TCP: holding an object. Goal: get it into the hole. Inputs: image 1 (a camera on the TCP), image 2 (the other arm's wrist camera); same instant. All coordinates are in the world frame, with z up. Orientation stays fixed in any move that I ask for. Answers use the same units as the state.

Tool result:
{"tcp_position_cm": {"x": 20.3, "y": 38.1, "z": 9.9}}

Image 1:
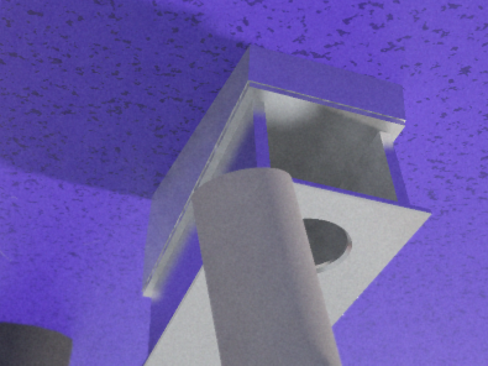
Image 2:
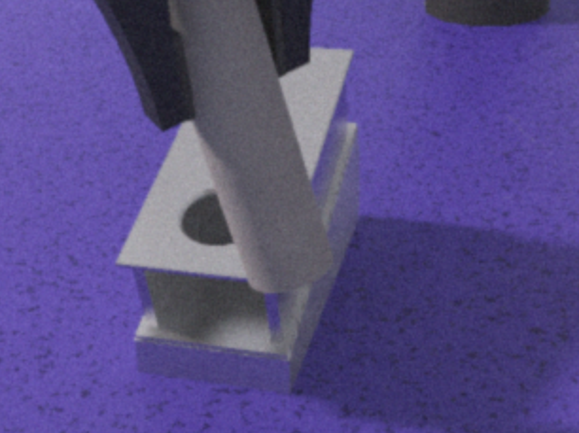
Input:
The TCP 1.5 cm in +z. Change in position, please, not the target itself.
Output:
{"x": 0.0, "y": 0.0, "z": 1.5}
